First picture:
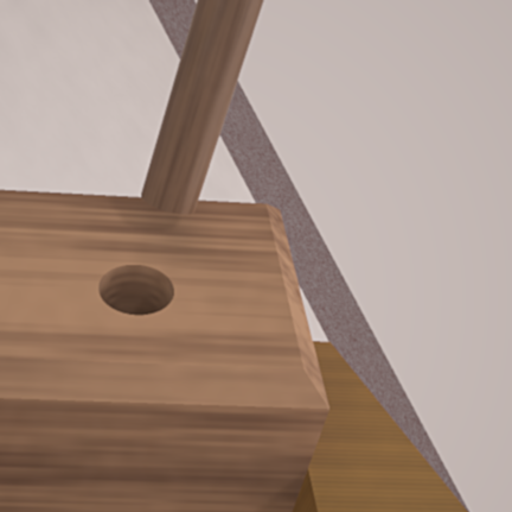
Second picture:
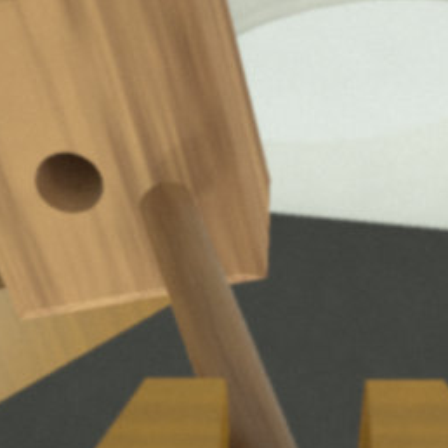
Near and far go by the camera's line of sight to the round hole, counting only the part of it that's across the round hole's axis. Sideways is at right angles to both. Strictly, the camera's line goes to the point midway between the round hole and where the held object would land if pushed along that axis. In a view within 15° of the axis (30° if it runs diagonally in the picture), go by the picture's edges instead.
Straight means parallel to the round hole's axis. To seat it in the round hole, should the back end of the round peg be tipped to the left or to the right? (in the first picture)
left
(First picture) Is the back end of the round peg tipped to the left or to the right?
right
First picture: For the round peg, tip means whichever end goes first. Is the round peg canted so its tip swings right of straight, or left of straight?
Left
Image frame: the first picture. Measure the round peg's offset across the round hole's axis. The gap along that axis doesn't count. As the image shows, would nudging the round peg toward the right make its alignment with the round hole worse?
Yes
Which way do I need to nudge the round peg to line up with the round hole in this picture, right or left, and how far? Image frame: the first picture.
Left, 2.2 mm
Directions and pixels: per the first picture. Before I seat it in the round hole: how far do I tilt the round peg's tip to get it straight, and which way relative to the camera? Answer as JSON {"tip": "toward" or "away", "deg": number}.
{"tip": "away", "deg": 16}
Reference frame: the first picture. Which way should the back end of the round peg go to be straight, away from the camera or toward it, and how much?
Toward the camera, 16 degrees.
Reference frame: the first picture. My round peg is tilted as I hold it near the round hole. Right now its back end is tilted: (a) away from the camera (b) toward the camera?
a
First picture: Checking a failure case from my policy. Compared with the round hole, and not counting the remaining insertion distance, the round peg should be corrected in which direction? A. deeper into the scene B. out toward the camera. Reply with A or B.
B
